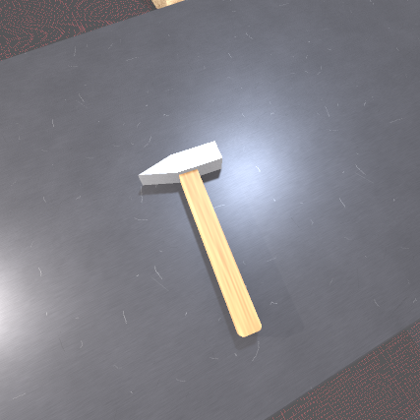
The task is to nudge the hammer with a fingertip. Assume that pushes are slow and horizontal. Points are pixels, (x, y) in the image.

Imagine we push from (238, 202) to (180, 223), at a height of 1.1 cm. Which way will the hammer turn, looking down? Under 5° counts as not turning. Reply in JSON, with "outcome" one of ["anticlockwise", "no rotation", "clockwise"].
{"outcome": "clockwise"}
